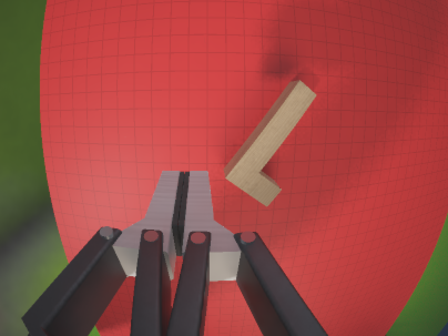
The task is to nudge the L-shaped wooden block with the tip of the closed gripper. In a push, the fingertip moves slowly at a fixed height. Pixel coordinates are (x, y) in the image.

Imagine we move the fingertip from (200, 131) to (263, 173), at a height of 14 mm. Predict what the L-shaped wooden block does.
It slides, and turns counterclockwise by about 40° (seen from above).
